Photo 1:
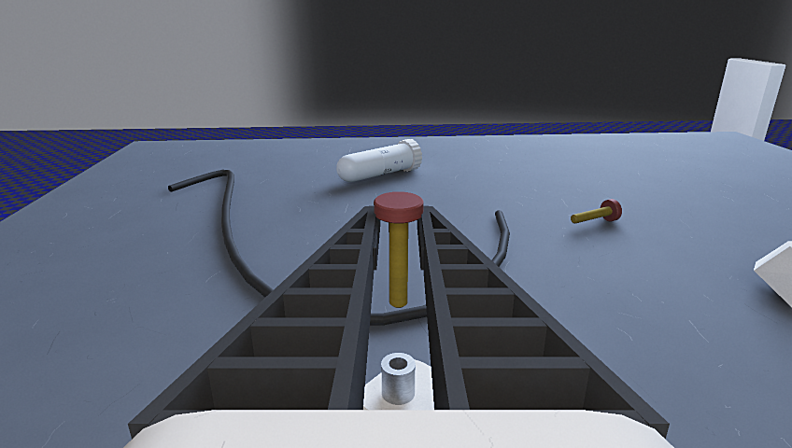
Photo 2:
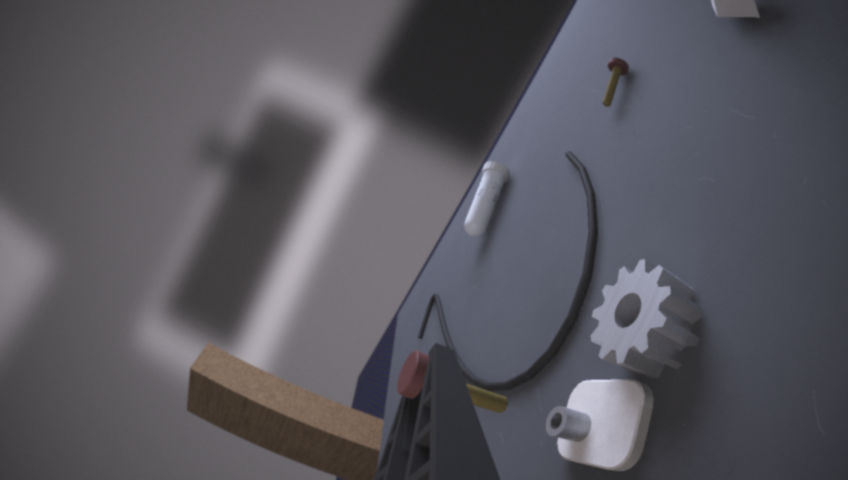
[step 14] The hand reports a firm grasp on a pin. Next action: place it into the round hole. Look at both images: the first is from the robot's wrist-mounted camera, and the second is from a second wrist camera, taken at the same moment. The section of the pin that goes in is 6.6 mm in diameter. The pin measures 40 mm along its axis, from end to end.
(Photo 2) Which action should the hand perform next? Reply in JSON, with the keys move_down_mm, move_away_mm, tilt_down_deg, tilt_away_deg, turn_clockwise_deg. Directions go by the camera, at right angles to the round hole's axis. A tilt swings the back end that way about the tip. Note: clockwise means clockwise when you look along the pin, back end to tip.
{"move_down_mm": 0.0, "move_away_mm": 0.0, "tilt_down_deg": 0, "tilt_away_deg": 0, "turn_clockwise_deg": 0}
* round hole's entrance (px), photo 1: (398, 363)
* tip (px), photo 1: (398, 304)
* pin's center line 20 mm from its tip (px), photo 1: (398, 254)
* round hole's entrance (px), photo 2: (556, 420)
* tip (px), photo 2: (504, 405)
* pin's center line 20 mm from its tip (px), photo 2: (458, 390)
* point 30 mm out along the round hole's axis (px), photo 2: (495, 402)
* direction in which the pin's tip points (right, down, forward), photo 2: [0.89, 0.42, 0.17]
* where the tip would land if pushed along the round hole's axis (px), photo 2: (556, 420)
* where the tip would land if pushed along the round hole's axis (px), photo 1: (398, 363)
